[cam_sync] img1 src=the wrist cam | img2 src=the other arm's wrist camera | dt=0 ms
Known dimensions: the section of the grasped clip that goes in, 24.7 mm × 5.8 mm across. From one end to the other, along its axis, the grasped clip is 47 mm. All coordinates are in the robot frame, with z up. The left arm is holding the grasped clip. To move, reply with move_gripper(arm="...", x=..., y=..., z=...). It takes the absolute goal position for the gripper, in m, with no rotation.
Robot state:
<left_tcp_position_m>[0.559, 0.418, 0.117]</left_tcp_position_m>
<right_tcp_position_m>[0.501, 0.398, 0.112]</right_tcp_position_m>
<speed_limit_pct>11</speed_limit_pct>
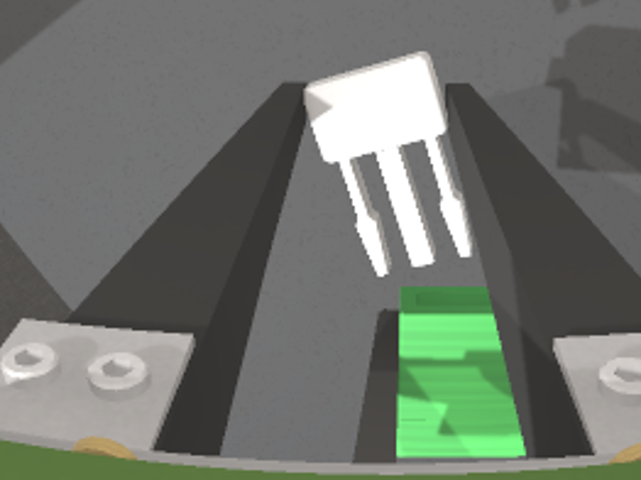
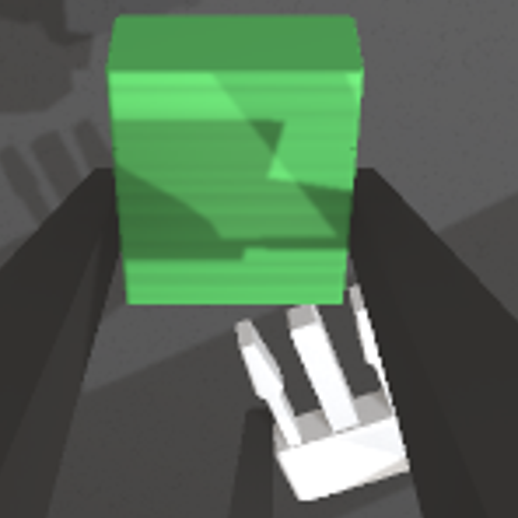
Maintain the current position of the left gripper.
move_gripper(arm="left", x=0.559, y=0.418, z=0.117)
